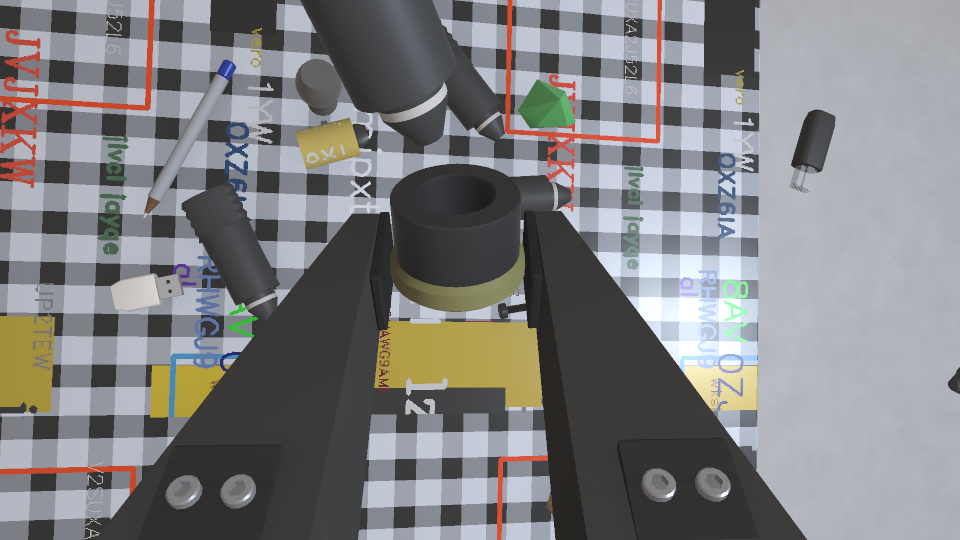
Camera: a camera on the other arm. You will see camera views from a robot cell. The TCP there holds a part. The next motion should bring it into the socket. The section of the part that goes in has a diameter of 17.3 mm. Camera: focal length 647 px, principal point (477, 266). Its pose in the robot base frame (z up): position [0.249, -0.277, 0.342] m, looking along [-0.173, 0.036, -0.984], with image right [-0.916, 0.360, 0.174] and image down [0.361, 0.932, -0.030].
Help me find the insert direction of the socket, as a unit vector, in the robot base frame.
[0.18, 0.78, -0.60]
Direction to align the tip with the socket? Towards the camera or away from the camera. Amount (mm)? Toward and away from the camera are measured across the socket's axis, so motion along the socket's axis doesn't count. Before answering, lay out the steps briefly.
Tip at (429, 137), socket at (455, 193)
Gap along the axis ≈ 8.7 mm
Pushed straight in, it lands at (430, 168)
Its miss has a component of 25.4 px away from the camera
Scale that way ≈ 1.93 px/mm
Offset = 25.4 / 1.93 = 13.2 mm
Final answer: towards, 13.2 mm
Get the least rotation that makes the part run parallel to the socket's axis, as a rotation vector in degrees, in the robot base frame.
[-3, -11, -16]
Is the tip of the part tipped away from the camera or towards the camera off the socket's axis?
away
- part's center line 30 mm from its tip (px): (377, 22)
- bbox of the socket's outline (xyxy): [416, 174, 494, 213]
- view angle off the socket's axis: 60 degrees
